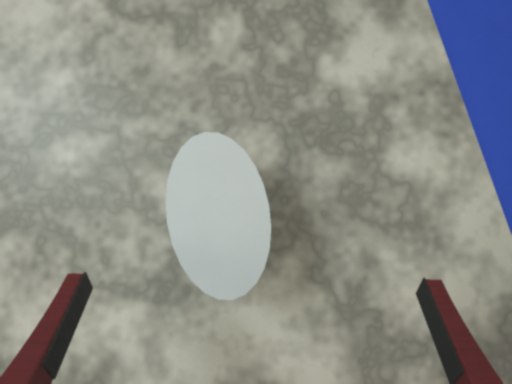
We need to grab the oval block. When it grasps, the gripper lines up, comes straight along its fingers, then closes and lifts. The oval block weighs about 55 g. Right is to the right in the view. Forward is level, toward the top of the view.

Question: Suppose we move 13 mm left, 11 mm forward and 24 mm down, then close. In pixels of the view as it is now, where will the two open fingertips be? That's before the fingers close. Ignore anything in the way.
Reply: [86, 241] and [357, 246]

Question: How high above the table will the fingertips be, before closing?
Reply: 25 mm

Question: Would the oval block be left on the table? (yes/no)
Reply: no

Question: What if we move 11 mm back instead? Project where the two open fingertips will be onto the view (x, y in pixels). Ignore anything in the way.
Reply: [88, 314] and [420, 319]

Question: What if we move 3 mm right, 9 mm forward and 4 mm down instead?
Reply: [104, 252] and [420, 257]

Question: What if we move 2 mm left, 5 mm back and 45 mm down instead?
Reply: [129, 276] and [370, 280]

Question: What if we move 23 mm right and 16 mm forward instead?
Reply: [164, 231] and [488, 236]
